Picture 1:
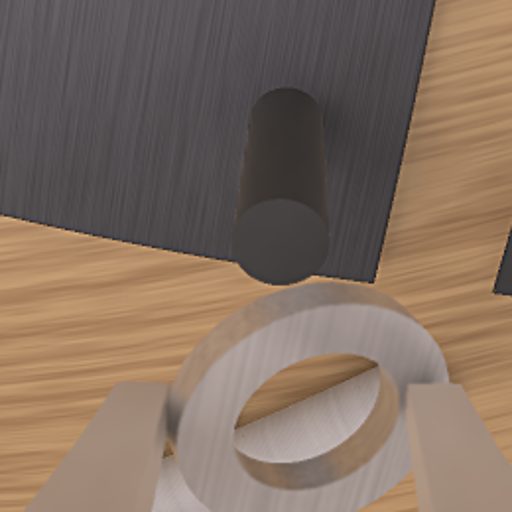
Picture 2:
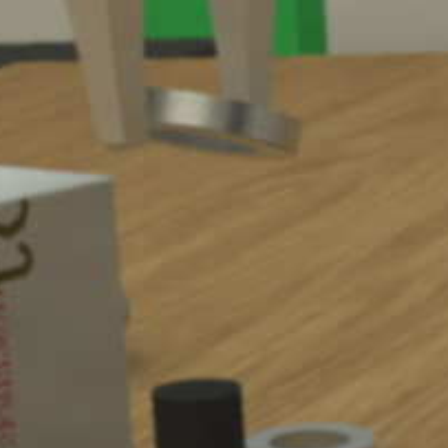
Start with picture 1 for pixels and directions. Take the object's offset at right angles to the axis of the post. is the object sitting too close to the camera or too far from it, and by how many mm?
too far from the camera, 1.2 mm
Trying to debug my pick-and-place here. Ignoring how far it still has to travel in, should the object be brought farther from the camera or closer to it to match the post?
Closer
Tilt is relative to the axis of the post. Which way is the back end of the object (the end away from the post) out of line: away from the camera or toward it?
Away from the camera
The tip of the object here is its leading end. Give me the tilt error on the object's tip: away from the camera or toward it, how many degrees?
Toward the camera, 2°
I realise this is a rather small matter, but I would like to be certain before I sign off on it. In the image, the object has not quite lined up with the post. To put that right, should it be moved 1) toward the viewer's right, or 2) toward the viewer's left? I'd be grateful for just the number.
2
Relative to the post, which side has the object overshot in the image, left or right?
Right
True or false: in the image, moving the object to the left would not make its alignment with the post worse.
True
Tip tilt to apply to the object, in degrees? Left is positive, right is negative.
-20°
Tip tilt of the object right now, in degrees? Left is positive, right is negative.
+20°
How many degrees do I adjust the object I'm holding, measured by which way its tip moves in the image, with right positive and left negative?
20°
